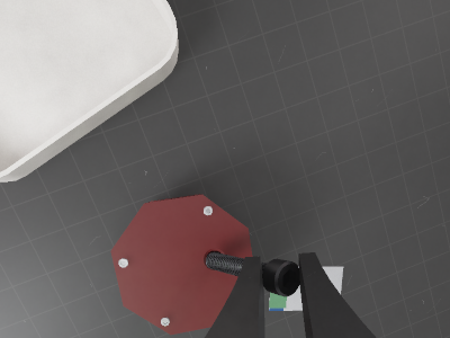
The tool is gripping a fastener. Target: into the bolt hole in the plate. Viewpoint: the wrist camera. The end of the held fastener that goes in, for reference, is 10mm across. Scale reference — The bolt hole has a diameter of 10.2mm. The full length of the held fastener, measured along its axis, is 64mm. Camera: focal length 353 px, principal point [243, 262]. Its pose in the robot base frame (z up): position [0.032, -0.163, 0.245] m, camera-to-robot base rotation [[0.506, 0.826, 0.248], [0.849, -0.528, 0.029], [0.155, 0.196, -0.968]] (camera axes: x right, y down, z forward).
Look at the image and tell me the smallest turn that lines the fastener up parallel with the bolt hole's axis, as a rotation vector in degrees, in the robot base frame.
[24, -12, 0]

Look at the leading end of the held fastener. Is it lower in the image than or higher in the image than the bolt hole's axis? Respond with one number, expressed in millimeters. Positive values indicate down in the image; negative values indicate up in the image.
-0.4

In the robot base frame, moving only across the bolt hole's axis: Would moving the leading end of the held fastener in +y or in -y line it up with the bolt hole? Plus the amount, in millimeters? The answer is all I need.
1.2 mm +y

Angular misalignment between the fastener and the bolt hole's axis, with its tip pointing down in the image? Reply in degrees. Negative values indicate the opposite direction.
2

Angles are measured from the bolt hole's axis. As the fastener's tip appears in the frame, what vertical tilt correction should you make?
Tip tilted up

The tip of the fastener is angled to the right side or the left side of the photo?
It is angled to the left side.

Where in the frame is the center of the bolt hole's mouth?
[214, 259]

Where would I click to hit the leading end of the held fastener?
[212, 260]

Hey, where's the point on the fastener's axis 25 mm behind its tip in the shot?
[237, 266]

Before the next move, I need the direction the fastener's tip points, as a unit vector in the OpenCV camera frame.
[-0.59, -0.13, 0.80]

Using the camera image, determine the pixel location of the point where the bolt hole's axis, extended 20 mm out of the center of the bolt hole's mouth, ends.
[217, 266]

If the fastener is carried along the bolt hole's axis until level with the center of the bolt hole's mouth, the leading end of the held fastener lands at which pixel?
[212, 258]

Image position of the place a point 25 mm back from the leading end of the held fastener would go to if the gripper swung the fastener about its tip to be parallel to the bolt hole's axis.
[216, 269]
